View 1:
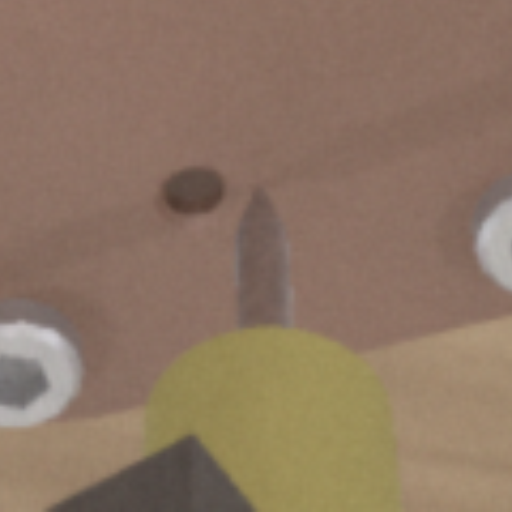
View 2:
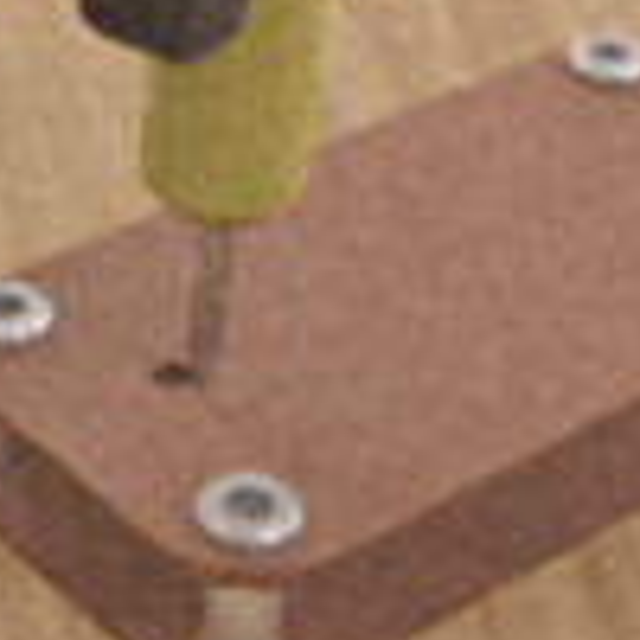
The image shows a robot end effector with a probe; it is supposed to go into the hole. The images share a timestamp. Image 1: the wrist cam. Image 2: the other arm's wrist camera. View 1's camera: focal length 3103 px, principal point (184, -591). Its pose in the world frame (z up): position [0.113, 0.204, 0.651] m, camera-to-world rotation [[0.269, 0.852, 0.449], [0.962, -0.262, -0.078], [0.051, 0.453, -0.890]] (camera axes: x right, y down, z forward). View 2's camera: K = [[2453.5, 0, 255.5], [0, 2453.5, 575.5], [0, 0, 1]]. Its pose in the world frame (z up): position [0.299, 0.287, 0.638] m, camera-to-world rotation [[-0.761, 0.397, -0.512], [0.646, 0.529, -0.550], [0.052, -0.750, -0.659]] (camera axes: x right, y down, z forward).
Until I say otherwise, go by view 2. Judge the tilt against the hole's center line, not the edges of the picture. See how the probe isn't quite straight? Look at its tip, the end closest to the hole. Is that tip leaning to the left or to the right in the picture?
Left

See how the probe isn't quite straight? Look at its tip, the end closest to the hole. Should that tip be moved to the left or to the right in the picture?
Right

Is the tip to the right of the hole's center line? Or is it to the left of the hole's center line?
Right

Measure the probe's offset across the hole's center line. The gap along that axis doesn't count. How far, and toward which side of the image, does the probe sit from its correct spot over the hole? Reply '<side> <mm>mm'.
right 1.8mm

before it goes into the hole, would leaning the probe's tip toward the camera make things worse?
yes

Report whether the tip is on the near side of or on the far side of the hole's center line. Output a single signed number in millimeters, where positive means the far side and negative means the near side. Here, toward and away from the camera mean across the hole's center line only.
-2.6

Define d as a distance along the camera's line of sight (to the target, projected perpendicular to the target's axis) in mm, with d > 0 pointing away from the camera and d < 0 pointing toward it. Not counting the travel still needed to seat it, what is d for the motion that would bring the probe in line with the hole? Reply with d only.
2.6
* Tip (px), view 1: (259, 188)
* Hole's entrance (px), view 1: (194, 197)
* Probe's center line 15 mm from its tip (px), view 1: (267, 404)
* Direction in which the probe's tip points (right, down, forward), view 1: [0.00, -0.39, 0.92]
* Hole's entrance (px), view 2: (174, 373)
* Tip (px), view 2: (200, 395)
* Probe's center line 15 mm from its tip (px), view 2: (219, 198)
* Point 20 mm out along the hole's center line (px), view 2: (183, 118)
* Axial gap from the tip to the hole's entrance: 0.2 mm
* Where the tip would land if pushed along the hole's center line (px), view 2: (200, 397)
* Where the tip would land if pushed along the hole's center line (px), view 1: (259, 186)

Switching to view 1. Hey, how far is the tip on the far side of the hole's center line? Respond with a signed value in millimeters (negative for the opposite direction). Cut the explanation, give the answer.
-0.3

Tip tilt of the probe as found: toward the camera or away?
As found, the tip is tilted 4.4° away from the camera.

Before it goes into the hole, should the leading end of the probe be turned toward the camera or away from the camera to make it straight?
toward
